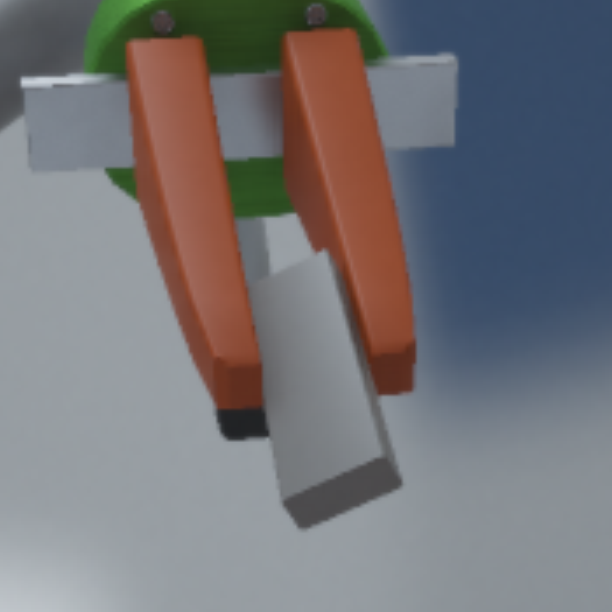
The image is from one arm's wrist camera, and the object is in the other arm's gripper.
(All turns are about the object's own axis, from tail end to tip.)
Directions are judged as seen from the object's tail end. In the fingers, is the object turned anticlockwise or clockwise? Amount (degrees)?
clockwise, 25.4°
